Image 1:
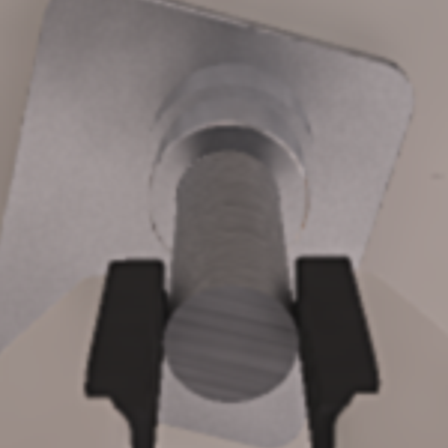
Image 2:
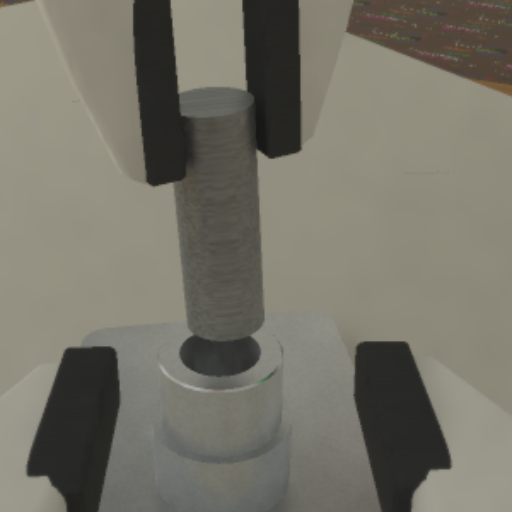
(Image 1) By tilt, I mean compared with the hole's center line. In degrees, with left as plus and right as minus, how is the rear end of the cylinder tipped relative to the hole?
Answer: -2°

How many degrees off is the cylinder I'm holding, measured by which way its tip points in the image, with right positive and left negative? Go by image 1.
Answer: -2°

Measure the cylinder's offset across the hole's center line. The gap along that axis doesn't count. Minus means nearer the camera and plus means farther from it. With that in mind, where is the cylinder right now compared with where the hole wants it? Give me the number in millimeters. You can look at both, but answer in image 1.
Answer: -4 mm

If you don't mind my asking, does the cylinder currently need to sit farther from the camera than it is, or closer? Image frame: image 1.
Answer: farther

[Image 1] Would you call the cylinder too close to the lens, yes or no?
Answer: Yes

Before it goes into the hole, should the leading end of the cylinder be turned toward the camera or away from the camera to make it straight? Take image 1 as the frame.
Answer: away

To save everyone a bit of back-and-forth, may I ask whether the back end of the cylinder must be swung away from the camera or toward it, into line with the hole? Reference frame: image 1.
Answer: Toward
